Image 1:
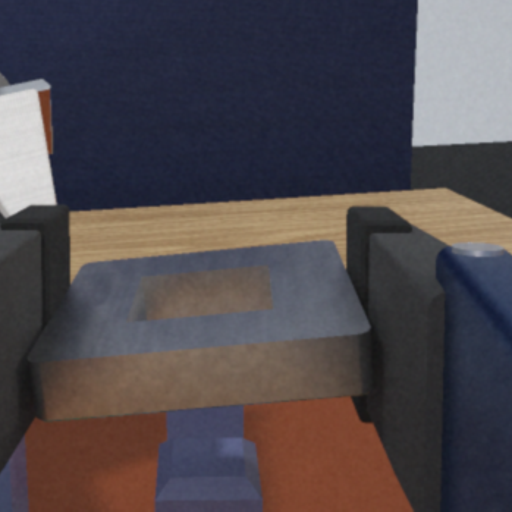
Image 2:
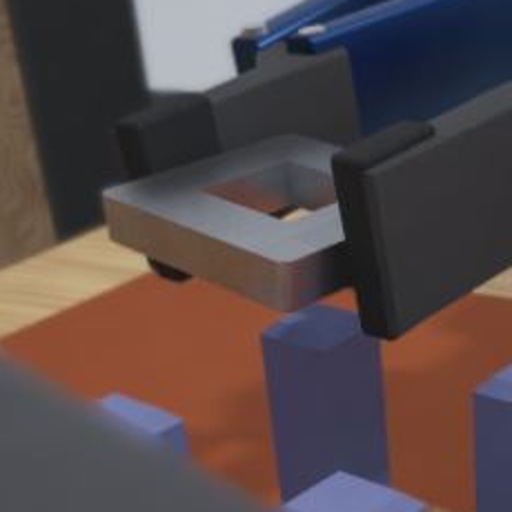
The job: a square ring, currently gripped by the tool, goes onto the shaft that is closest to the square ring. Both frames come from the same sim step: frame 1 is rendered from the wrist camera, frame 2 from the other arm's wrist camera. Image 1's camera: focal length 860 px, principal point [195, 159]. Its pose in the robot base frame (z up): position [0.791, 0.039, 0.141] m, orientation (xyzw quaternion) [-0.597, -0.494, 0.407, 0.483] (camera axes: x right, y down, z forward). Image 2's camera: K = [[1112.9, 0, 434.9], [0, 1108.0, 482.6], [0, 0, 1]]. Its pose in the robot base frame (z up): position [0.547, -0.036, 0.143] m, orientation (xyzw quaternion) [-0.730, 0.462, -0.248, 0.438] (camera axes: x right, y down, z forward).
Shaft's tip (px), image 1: [207, 456]
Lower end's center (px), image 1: [208, 343]
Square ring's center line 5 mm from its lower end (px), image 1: [204, 308]
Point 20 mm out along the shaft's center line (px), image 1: [206, 315]
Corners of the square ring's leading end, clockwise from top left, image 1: [89, 307], [336, 284], [378, 395], [32, 424]
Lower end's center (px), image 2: [290, 236]
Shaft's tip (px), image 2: [318, 317]
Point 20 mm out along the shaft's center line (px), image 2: [306, 193]
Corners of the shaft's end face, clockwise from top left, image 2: [275, 320], [316, 302], [360, 313], [320, 332]
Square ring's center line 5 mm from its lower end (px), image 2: [288, 204]
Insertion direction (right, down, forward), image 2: [0.04, 0.87, 0.49]
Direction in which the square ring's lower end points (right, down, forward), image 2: [-0.02, 0.82, 0.57]
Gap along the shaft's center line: 14.4 mm
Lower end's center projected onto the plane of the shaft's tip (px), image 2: [300, 324]
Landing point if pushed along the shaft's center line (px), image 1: [209, 440]

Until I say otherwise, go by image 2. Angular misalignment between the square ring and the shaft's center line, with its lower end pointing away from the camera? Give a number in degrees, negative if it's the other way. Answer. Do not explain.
+5

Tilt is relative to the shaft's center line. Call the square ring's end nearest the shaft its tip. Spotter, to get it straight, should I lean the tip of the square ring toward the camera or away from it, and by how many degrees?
Toward the camera, 5°

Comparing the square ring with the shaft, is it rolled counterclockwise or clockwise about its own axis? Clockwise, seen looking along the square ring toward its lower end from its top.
Clockwise

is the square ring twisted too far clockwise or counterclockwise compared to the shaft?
clockwise

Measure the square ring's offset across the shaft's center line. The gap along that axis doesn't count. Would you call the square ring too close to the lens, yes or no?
Yes

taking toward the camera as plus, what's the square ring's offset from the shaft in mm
+2.7 mm

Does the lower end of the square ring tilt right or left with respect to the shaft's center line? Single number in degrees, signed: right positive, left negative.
-3
